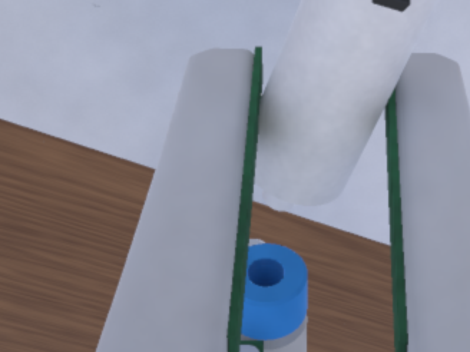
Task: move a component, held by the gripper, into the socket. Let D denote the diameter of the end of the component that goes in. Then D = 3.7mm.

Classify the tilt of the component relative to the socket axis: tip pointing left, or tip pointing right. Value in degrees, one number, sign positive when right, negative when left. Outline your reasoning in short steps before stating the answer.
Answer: Tip at (278, 198)
20 mm back along its center line: (343, 55)
If it were straight, that would be at (277, 48)
The difference has a component of 65.9 px right
At about 10.5 px/mm, that's 65.9 / 10.5 = 6.3 mm
Its rear end leans asin(6.3 / 20) = 18° that way, so its tip points left
Answer: -18
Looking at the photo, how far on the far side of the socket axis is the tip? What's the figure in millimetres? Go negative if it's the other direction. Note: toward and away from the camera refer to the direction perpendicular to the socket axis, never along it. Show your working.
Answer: Tip at (278, 198), socket at (265, 271)
Gap along the axis ≈ 15.0 mm
Pushed straight in, it lands at (279, 293)
Its miss has a component of 22.0 px closer to the camera
Scale that way ≈ 6.78 px/mm
Offset = 22.0 / 6.78 = 3.2 mm
Answer: -3.2
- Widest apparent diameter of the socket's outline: 37 px
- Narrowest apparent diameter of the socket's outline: 28 px
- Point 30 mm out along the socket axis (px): (262, 67)
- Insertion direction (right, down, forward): [-0.01, 0.80, 0.60]
